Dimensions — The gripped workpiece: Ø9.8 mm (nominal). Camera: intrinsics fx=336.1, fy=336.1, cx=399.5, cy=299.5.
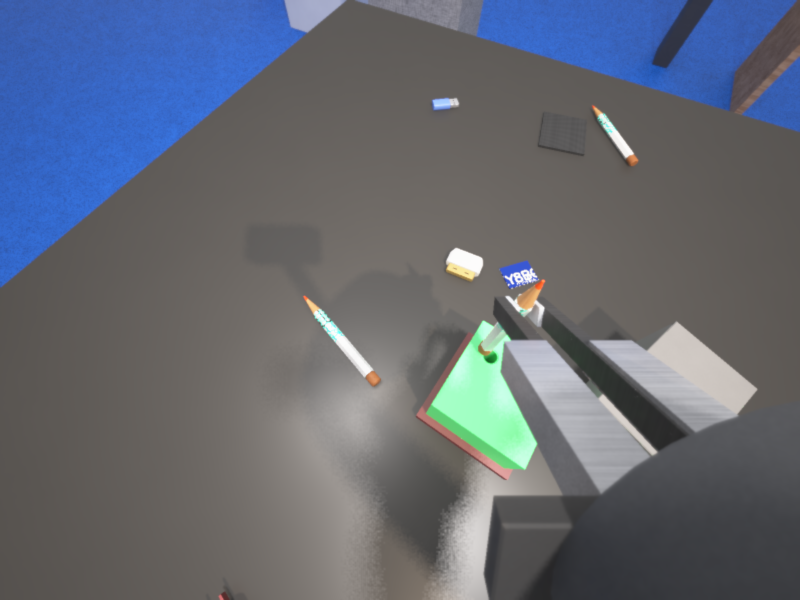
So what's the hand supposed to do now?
Swing the gripped workpiece's tail end 2° up in the image, pivoting on its lower end. Shift the gripped workpiece 5 mm right and 4 mm down in the image. Then push it straight in.
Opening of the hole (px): (490, 356)
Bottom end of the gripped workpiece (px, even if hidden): (484, 349)
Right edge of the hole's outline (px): (497, 356)
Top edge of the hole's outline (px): (489, 349)
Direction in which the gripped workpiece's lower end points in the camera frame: [0.00, 0.40, 0.92]
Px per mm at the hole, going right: 1.4
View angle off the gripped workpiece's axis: 21°
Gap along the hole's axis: 4 mm
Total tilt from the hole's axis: 3°
